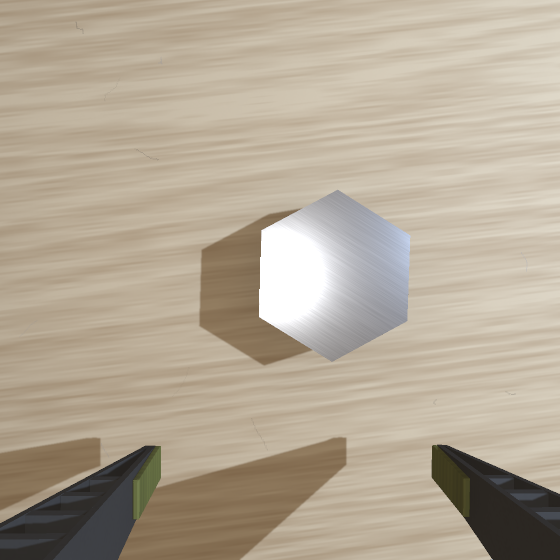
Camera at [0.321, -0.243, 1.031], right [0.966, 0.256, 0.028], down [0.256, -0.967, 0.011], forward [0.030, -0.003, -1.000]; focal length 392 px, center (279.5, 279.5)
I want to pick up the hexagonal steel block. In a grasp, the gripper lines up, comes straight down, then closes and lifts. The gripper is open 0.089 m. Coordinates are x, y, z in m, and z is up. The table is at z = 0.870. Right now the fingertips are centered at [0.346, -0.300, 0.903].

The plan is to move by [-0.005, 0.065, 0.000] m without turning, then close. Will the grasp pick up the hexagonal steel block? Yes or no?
No

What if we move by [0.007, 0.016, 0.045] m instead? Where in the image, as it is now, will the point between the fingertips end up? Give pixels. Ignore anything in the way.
[364, 496]

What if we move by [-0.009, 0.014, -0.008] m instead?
[281, 405]

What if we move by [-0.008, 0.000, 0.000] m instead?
[275, 455]

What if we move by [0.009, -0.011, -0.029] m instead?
[307, 459]
